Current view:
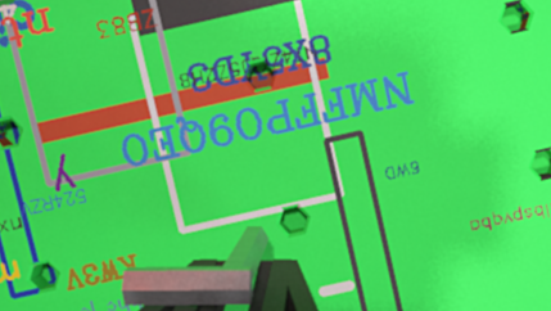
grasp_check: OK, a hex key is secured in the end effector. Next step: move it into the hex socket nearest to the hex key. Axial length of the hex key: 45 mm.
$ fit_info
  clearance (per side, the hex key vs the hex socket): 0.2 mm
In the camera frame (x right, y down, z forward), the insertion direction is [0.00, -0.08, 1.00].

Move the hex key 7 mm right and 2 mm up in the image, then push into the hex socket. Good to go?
Not yet. Twist the hex key 13 deg counterclockwise, as seen from its back end. Then make that move, and push it straight in.
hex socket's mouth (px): (293, 220)
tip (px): (254, 238)
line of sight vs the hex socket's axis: 8 deg
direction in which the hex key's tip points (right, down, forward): [-0.02, -0.08, 1.00]
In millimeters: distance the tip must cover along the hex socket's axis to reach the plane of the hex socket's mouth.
Can't tell exactly when looking along the axis: about 1 to 18 mm. A side view would help.
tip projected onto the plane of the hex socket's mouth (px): (259, 231)
